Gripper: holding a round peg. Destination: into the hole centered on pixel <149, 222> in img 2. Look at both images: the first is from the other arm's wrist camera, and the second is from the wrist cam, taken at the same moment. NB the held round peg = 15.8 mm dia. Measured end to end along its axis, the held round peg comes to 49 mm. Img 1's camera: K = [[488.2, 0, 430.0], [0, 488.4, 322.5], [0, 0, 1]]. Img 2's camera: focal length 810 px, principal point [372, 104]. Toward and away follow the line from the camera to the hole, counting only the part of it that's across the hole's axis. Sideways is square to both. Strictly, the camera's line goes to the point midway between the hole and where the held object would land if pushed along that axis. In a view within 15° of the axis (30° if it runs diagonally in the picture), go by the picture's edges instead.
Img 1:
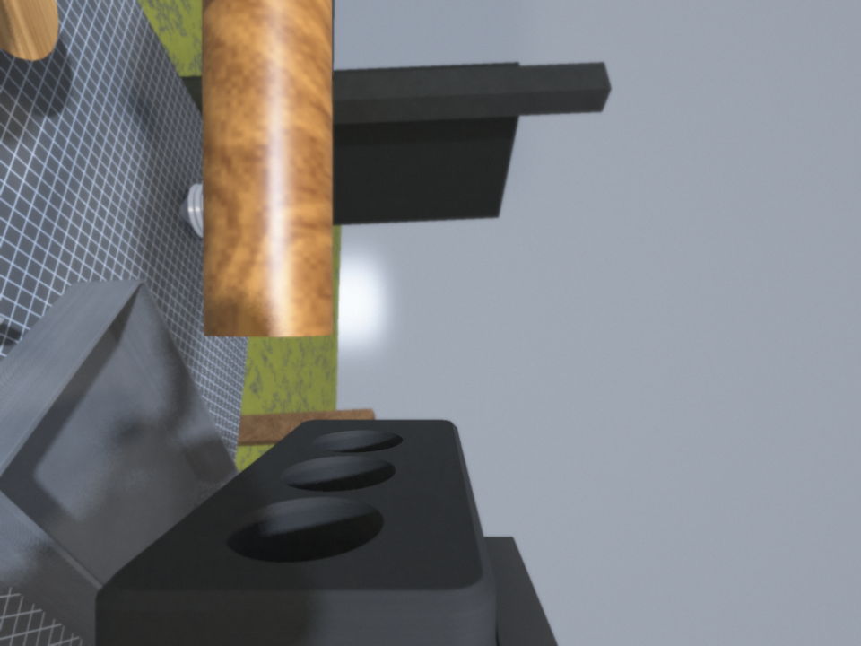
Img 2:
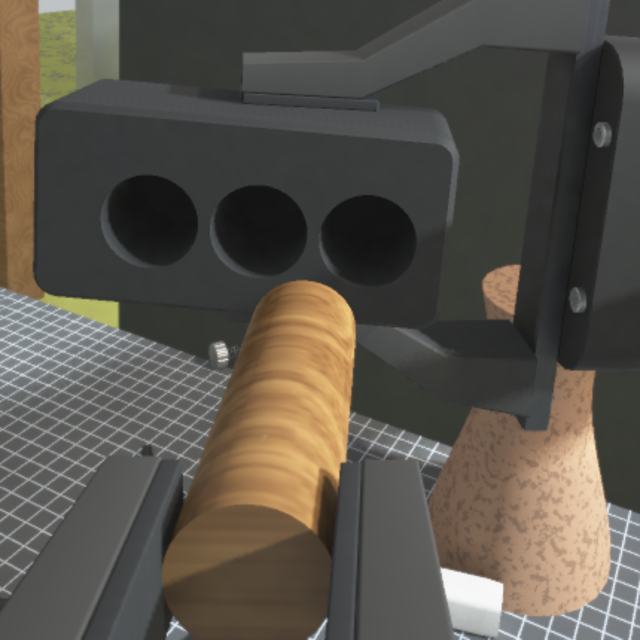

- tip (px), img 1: [270, 334]
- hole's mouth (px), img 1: [358, 440]
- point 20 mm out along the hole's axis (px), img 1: [357, 334]
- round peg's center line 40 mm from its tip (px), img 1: [269, 23]
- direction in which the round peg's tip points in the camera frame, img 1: [0.00, 1.00, 0.01]
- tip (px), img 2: [303, 330]
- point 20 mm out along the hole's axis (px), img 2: [111, 266]
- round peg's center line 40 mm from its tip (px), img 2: [263, 512]
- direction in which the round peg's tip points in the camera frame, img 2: [0.02, -0.19, 0.98]
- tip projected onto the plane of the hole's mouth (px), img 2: [315, 274]
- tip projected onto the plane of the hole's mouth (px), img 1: [270, 496]
